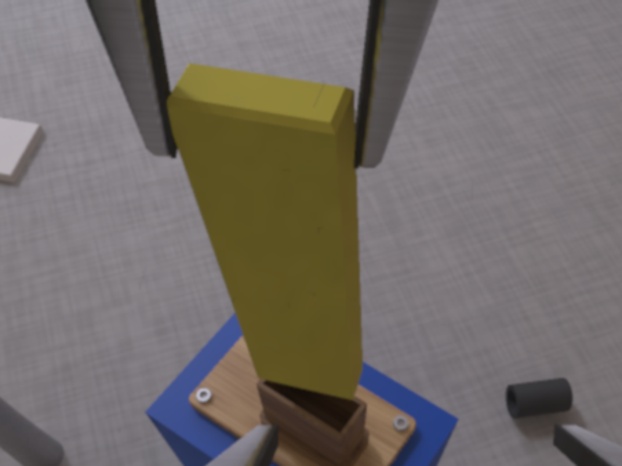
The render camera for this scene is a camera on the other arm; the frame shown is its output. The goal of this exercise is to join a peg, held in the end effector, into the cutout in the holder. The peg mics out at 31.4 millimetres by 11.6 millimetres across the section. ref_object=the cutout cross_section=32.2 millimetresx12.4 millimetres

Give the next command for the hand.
Tilt the peg's tail end 2.9° to the right and 2.6° nearer to the camera, pivoting on its lower end. Twist it 18.3° clockwise, as seen from its tail end. Then slide it straight in.

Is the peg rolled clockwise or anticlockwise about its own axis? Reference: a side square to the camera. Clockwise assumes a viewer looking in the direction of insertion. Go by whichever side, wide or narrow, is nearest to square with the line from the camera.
clockwise

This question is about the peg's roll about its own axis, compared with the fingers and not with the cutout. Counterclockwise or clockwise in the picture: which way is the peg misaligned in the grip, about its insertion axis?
clockwise

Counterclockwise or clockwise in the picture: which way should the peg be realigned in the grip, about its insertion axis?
counterclockwise
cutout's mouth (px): (311, 394)
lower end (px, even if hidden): (310, 375)
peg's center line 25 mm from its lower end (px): (302, 330)
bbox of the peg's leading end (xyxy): [263, 353, 358, 397]
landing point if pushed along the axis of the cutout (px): (312, 393)
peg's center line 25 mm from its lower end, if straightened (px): (307, 333)
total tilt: 3.9°
